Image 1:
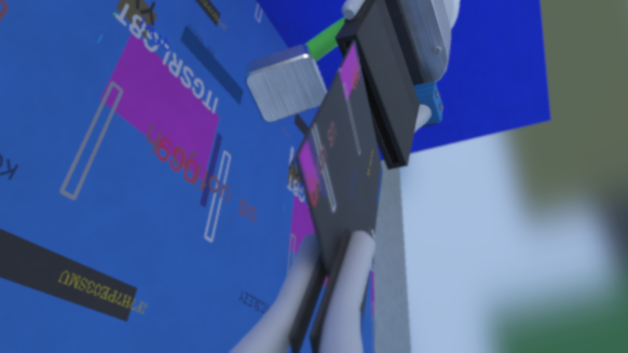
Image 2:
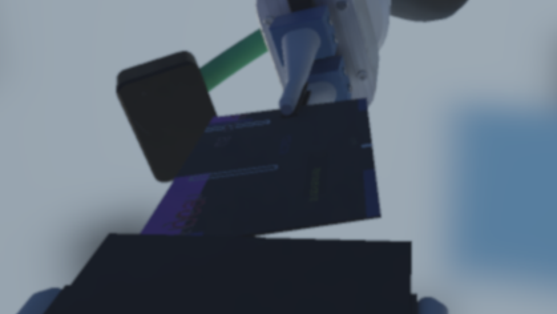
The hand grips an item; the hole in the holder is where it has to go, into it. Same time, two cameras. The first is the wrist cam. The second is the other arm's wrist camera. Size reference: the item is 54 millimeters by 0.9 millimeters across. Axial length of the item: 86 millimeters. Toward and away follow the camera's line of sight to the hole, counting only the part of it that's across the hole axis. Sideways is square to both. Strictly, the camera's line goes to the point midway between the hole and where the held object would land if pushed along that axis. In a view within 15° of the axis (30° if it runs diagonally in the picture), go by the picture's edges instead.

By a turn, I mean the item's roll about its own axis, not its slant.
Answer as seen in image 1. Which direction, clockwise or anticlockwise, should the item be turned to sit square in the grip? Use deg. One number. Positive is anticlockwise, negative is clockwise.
-8
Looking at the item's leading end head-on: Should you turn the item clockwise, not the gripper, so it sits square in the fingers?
No
